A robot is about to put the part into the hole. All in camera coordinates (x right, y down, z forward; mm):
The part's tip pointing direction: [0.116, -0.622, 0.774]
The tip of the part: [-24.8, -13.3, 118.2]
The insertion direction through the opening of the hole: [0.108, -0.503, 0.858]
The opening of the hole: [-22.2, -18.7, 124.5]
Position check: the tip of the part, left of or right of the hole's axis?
left
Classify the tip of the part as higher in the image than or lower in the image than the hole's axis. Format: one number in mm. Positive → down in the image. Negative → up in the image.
1.5
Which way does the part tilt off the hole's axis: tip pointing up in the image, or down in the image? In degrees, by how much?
8 degrees up
